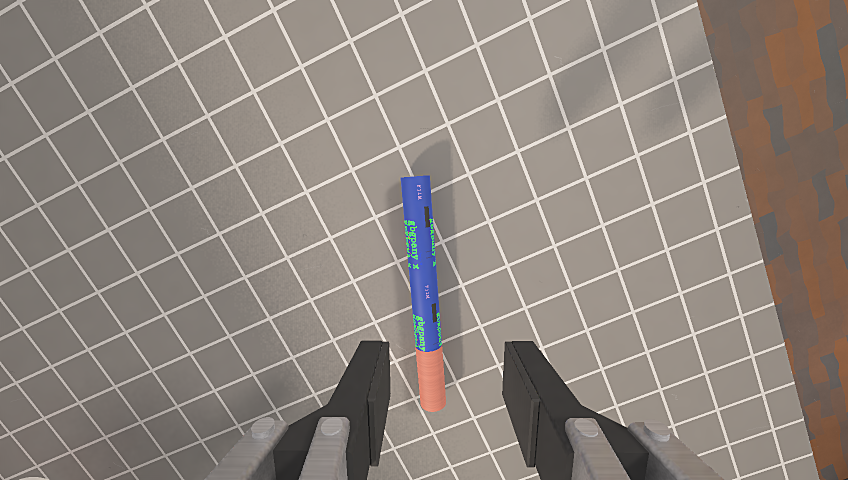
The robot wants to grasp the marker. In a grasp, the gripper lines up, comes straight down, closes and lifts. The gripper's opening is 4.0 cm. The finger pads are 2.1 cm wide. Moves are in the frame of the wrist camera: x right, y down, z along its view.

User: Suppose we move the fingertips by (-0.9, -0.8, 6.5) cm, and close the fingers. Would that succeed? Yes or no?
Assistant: No

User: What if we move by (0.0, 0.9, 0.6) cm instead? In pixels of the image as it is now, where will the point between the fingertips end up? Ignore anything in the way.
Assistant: (445, 386)

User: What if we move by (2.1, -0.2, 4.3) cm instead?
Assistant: (481, 327)

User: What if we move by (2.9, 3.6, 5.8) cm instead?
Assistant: (492, 390)

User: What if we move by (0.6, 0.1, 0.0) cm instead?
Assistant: (462, 370)

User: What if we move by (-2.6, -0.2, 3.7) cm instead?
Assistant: (386, 331)

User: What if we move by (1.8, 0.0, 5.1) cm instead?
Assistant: (473, 327)
